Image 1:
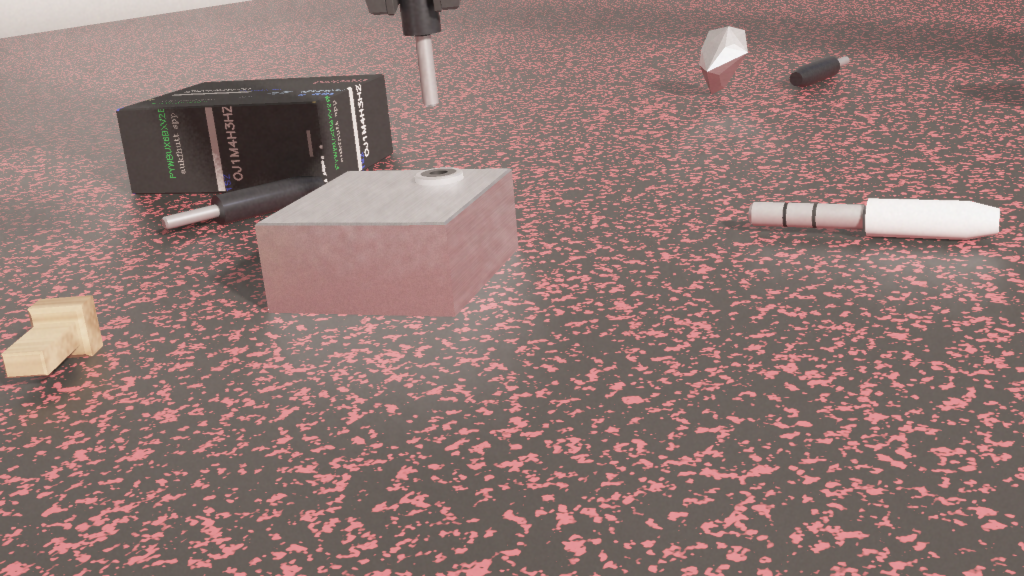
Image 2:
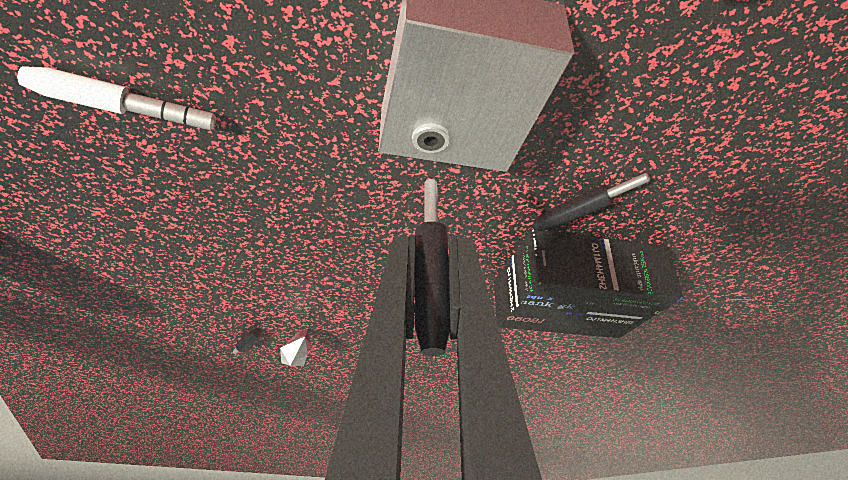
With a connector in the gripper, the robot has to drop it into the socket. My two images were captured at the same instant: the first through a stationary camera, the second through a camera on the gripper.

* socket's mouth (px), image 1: [438, 172]
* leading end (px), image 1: [431, 105]
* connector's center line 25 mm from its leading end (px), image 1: [418, 3]
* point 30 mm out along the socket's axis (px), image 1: [426, 54]
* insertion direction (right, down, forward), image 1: [0.08, 0.95, 0.32]
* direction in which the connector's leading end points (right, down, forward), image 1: [0.10, 0.94, 0.32]
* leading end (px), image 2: [430, 181]
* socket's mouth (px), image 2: [430, 141]
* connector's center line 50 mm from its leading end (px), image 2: [432, 333]
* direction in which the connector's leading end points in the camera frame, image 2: [0.00, -0.86, 0.51]
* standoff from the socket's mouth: 17.3 mm
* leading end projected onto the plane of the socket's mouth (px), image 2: [430, 139]
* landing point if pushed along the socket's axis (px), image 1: [438, 173]
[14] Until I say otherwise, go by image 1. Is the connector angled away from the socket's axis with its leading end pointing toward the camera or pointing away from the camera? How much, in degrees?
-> 0°
